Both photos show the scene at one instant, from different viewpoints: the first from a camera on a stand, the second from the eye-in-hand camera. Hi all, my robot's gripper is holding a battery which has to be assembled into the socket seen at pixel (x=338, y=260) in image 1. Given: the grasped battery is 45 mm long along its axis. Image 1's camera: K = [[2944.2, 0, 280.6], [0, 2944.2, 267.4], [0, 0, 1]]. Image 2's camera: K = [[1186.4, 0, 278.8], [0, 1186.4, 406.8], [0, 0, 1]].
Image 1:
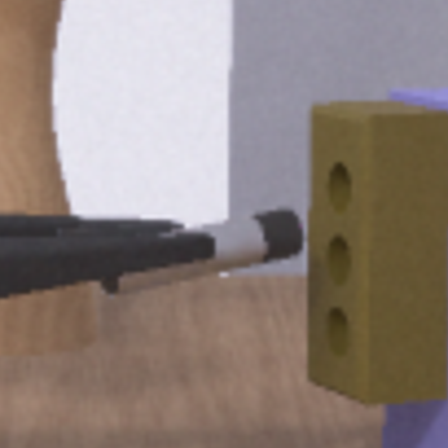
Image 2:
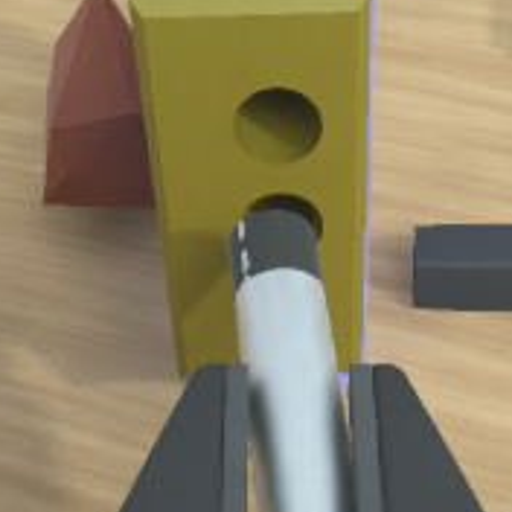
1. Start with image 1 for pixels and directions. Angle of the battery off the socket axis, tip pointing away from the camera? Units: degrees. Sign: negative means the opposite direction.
5
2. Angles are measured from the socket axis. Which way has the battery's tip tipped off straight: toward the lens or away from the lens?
Away from the lens, by 5°.
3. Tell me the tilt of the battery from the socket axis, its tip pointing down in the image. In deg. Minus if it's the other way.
-8
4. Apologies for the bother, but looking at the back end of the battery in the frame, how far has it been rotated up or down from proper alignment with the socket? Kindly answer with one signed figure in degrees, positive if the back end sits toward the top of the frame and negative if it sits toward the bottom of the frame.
-8°
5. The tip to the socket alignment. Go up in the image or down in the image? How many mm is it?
down, 6.6 mm
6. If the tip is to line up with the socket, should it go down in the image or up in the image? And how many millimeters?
down, 6.6 mm
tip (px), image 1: (292, 231)
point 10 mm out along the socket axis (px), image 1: (296, 263)
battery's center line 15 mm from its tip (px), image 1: (230, 245)
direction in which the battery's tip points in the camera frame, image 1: [0.85, -0.19, 0.49]
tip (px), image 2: (271, 239)
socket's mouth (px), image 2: (281, 227)
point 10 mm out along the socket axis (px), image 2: (281, 277)
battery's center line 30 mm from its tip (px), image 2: (299, 443)
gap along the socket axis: 10.5 mm
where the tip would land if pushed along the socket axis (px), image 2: (271, 186)
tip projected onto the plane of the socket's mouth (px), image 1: (337, 229)
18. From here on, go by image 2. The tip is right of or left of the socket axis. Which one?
left
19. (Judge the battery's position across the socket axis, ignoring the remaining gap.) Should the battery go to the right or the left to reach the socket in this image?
The right
